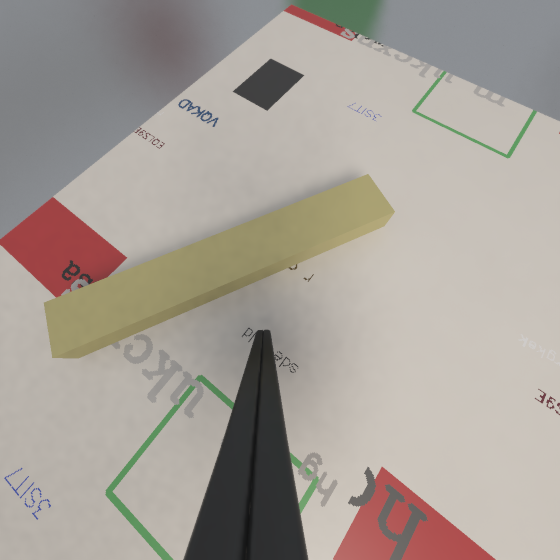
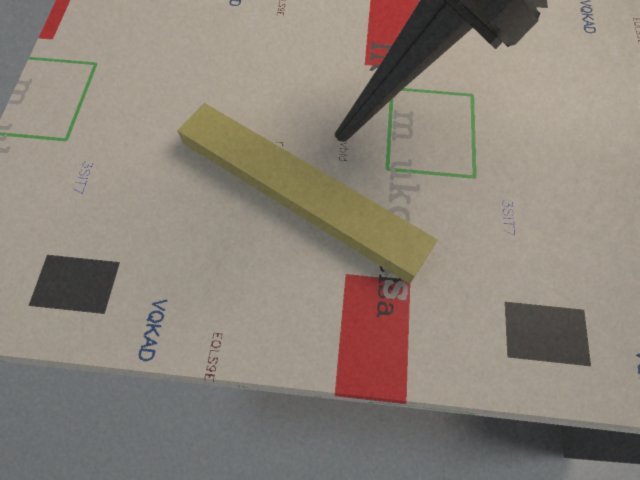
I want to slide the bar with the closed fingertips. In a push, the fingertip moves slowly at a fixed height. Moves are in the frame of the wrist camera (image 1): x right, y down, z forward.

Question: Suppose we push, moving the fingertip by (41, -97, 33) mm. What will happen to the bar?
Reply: It slides, and turns counterclockwise by about 15° (seen from above).

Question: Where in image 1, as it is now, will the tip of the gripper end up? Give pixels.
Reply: (323, 190)

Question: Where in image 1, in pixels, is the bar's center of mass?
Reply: (232, 260)

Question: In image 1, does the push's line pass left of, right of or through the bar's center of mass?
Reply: Right of it

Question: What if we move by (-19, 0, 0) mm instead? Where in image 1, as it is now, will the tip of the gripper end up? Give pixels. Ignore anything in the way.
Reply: (231, 335)

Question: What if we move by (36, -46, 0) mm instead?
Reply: (324, 257)

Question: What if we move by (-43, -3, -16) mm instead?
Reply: (179, 336)
